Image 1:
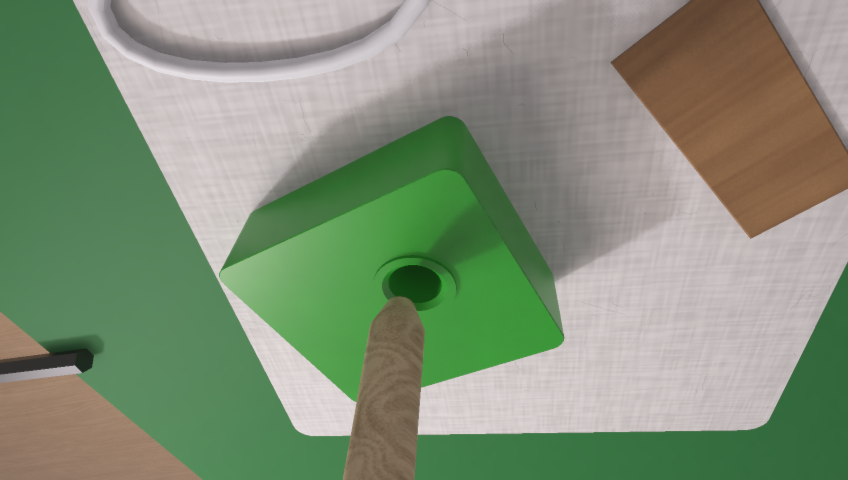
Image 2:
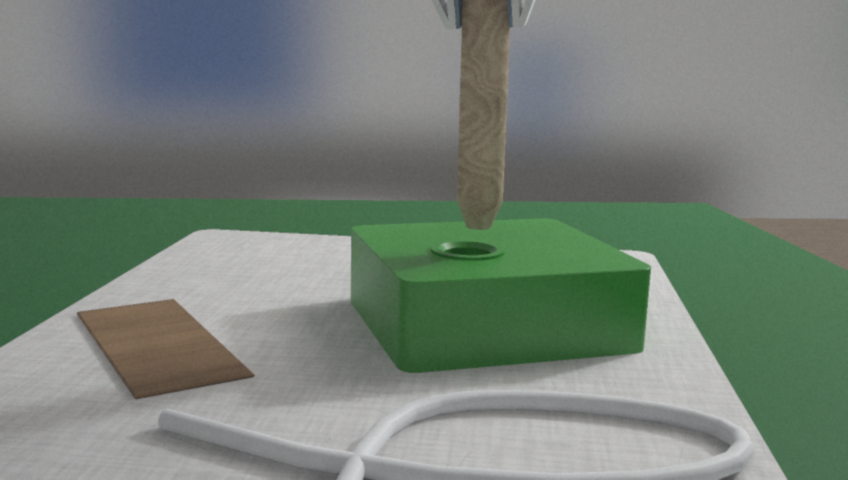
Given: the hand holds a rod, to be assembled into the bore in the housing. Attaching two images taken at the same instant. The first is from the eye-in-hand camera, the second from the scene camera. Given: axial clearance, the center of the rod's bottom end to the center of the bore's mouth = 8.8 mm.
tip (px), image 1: (400, 306)
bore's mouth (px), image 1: (414, 288)
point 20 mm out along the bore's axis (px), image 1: (409, 333)
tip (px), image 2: (478, 227)
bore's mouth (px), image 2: (467, 248)
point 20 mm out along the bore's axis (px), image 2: (469, 198)
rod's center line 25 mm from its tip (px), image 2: (481, 163)
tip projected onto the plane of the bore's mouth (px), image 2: (477, 249)
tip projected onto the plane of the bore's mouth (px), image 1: (402, 287)

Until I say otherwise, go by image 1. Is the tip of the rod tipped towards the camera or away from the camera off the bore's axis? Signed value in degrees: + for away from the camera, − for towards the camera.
0.0

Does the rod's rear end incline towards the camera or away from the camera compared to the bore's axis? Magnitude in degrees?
0.0°

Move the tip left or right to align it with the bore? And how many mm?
4 mm right

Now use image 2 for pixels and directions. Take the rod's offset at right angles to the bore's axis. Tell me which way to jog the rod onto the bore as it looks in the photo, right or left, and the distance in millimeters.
Left, 4 millimeters

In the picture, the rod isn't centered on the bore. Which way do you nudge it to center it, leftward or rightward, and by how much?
Leftward, 4 mm
